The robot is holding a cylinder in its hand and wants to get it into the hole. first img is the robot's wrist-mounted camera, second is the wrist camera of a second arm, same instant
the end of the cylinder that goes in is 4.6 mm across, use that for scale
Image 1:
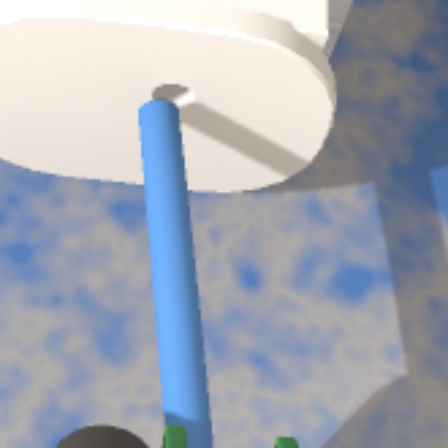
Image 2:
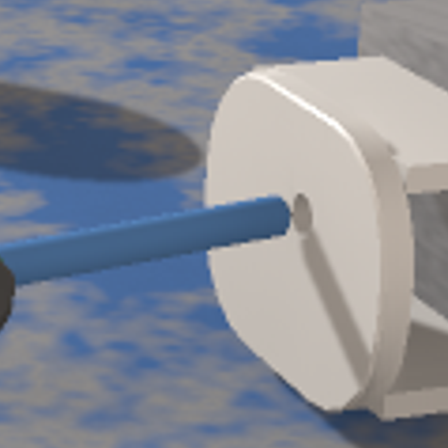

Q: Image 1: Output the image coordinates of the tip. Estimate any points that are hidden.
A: (158, 108)
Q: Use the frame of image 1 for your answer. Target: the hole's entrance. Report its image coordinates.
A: (173, 96)
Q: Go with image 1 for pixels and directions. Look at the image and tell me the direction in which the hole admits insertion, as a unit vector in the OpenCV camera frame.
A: [0.09, -0.96, 0.28]
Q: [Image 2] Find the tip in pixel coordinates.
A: (281, 215)
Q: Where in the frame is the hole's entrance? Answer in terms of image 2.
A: (302, 215)
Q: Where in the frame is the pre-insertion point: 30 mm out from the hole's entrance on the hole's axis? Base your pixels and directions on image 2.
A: (46, 243)
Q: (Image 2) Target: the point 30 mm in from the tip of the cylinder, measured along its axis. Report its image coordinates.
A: (45, 259)
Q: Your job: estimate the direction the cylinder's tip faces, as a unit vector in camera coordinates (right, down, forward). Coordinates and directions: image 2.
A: [0.90, -0.20, 0.39]
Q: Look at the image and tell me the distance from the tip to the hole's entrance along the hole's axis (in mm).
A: 2 mm
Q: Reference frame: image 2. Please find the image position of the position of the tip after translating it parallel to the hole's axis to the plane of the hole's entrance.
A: (295, 213)
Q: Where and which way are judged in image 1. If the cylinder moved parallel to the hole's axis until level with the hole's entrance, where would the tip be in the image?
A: (159, 96)
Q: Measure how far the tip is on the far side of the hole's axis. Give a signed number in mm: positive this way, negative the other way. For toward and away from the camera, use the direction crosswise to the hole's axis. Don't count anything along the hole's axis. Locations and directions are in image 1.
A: 0
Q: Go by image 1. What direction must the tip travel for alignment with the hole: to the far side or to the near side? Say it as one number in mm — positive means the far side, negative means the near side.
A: 0
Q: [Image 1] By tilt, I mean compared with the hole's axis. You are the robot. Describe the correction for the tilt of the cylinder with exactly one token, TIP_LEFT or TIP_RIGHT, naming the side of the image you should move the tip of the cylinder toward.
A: TIP_RIGHT
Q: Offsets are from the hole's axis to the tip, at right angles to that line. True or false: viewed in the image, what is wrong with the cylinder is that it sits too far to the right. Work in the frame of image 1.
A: False
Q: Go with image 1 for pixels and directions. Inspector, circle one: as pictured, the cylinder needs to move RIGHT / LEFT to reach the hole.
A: Right
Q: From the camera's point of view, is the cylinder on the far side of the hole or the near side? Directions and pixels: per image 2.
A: The far side
